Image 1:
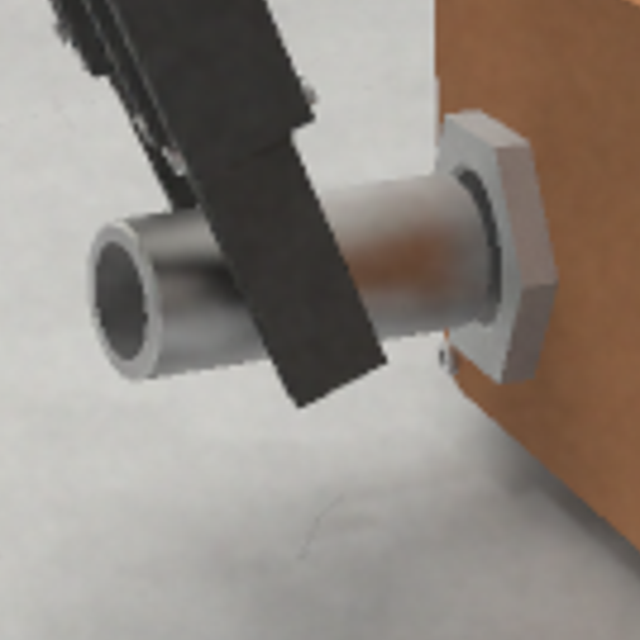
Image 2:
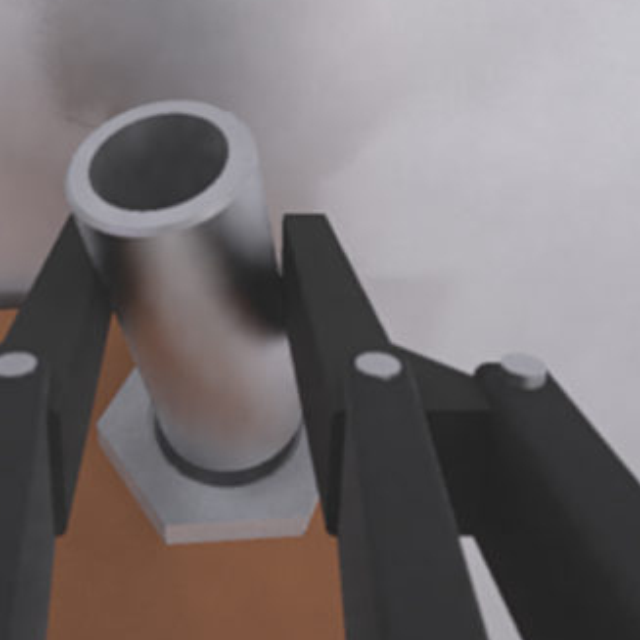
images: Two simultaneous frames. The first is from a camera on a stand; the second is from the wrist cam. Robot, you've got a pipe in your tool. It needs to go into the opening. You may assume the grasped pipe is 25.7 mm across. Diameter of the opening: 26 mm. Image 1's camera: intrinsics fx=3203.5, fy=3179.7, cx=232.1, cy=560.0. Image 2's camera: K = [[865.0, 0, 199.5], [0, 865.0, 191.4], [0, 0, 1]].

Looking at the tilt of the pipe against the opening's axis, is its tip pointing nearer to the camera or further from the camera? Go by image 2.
further
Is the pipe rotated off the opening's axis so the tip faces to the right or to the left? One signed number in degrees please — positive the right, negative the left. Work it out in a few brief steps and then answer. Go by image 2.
Tip at (230, 403)
50 mm back along its center line: (173, 209)
If it were straight, that would be at (241, 190)
The difference has a component of 67.1 px to the left
At about 7.19 px/mm, that's 67.1 / 7.19 = 9.3 mm
Its back end leans asin(9.3 / 50) = 11° that way, so its tip points to the right
=> 11
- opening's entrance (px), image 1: (471, 248)
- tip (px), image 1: (448, 250)
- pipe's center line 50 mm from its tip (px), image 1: (175, 293)
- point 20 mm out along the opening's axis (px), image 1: (355, 264)
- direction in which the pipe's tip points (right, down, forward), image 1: [0.89, -0.17, 0.43]
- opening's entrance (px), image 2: (225, 417)
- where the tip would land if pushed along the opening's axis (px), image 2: (230, 416)
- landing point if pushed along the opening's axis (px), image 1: (469, 248)
